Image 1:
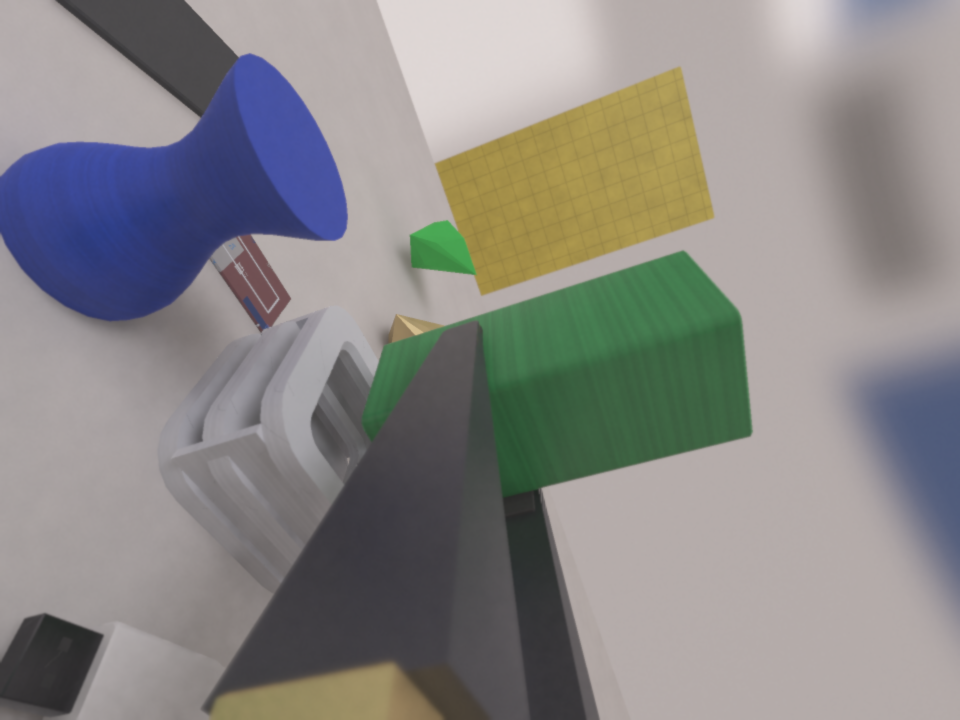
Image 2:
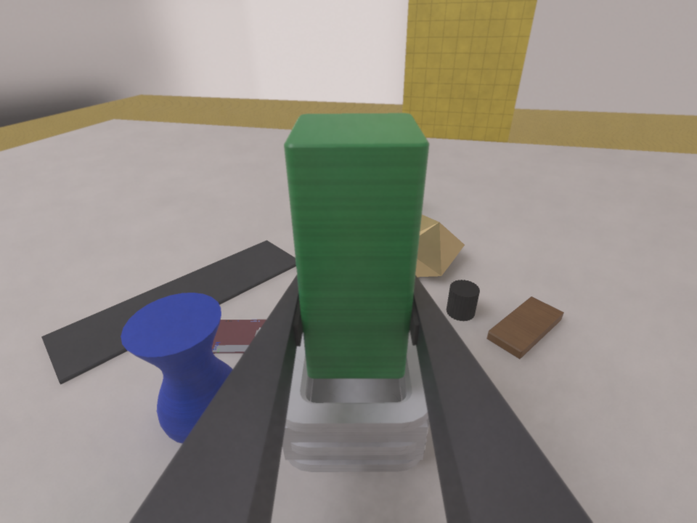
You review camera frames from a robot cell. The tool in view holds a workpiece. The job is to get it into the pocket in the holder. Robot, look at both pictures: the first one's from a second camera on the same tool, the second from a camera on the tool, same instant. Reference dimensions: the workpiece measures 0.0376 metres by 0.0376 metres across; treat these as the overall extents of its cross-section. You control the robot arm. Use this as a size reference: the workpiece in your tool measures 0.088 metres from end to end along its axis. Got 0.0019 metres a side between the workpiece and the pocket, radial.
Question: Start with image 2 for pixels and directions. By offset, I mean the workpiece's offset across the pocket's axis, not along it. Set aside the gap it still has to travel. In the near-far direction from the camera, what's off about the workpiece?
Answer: It's too near the camera.
